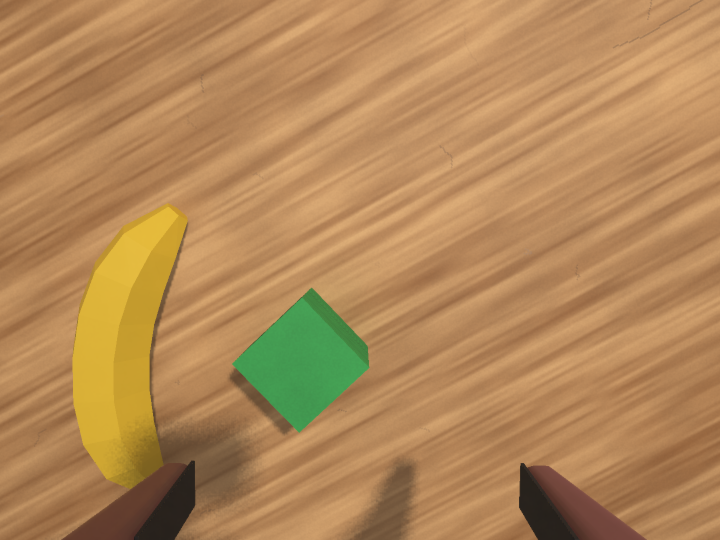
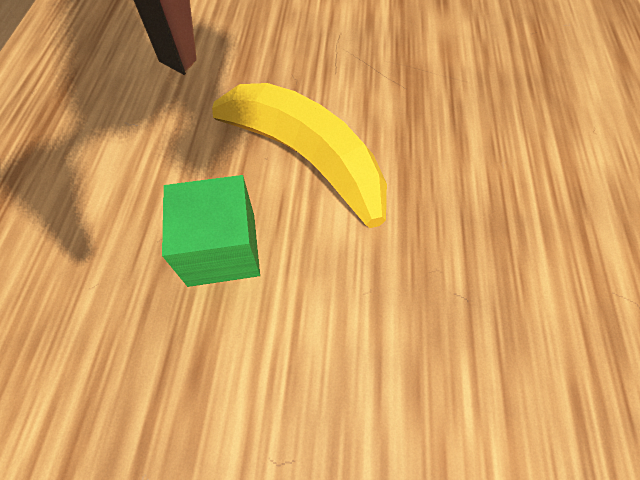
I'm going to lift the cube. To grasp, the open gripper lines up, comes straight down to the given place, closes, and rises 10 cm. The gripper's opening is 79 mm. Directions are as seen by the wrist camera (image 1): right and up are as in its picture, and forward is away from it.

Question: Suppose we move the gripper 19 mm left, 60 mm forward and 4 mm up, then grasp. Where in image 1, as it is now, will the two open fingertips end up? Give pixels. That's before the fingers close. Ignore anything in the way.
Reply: (199, 399) and (413, 401)

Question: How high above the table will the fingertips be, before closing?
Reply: 22 mm

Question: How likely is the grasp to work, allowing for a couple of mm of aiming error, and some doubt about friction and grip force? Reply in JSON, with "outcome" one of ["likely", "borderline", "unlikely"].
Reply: {"outcome": "unlikely"}
